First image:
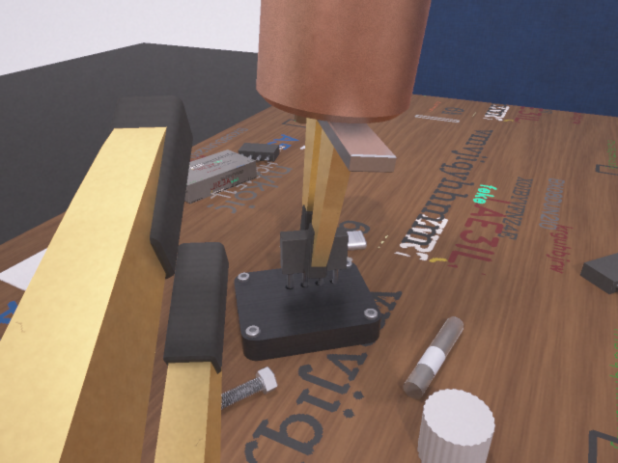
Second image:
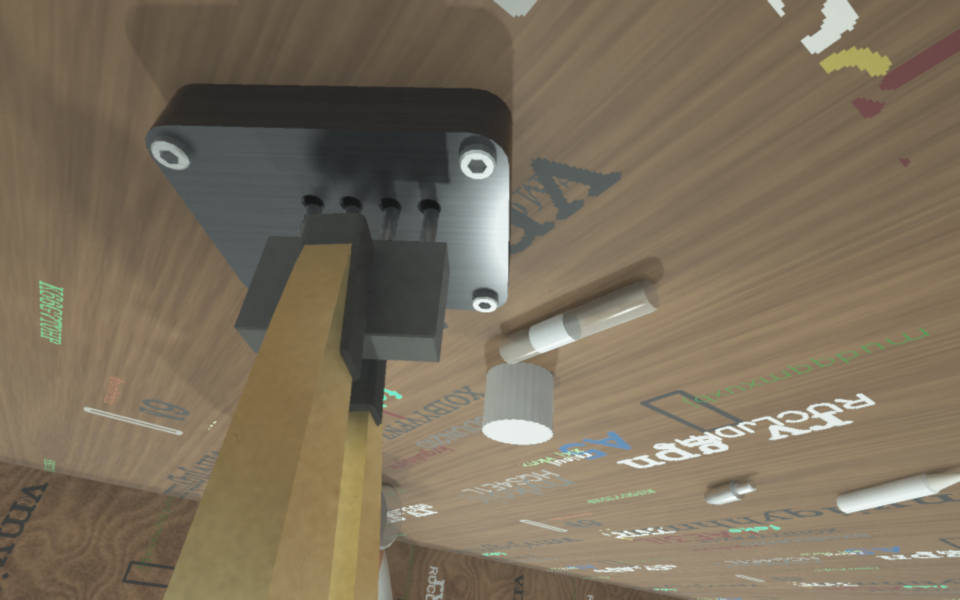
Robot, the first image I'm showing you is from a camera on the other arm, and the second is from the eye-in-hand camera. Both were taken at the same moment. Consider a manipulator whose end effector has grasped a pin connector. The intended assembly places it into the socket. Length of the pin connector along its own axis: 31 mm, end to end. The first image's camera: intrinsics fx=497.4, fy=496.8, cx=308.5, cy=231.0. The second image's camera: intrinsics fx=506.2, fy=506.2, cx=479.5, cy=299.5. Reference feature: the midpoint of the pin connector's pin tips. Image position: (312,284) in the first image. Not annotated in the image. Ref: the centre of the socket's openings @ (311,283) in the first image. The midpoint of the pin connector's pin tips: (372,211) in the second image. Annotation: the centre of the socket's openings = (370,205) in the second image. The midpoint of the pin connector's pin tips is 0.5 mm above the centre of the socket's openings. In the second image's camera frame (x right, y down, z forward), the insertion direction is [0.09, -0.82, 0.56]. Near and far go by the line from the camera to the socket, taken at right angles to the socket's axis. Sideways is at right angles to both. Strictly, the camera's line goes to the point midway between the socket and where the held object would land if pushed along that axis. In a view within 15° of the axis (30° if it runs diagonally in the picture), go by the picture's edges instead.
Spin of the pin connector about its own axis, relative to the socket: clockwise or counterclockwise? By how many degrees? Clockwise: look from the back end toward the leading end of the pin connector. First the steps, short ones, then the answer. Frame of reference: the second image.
Across its leading end, its midline runs from (307,209) to (438,214)
Matched to the socket, that would run from (308,210) to (438,212)
So it's rolled about 2° clockwise
Answer: clockwise, 2 deg

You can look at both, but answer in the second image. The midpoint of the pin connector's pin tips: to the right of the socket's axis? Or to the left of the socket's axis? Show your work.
Leading end at (372,211), socket at (370,205)
Gap along the axis ≈ 0.5 mm
Pushed straight in, it lands at (373,209)
Its miss has a component of 3.8 px right
Scale that way ≈ 5.1 px/mm
Offset = 3.8 / 5.1 = 0.7 mm
Answer: right

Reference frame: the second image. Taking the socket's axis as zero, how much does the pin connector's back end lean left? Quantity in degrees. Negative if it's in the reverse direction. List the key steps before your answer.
Leading end at (372,211)
10 mm back along its center line: (363,249)
If it were straight, that would be at (361,249)
The difference has a component of 1.5 px right
At about 5.37 px/mm, that's 1.5 / 5.37 = 0.3 mm
Its back end leans asin(0.3 / 10) = 2° that way, so its leading end points left
Answer: -2

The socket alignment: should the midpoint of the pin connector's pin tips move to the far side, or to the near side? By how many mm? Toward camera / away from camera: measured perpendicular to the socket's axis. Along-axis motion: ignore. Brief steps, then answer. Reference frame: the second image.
The second image: leading end at (372,211), socket at (370,205)
The first image: leading end at (312,284), socket at (311,283)
Let g be the gap along the axis, d the offset away from the second image's camera, and s the offset to the right in the second image
s ≈ 0.7 mm
In the second image it looks 1.1 mm out along the axis: 0.75 g + 0.67 d = 1.1
In the first image it looks -0.2 mm out along the axis: 0.81 g - 0.58 d - 0.11 s = -0.2
Solving: g = 0.6 mm, d = 1.0 mm
Answer: near side, 1.0 mm
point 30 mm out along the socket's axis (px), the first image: (311,235)
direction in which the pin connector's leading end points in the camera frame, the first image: [-0.02, 0.87, 0.50]
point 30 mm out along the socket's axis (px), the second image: (333,333)
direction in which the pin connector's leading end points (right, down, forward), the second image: [0.06, -0.83, 0.56]
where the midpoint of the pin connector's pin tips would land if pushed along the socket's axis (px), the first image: (312,285)
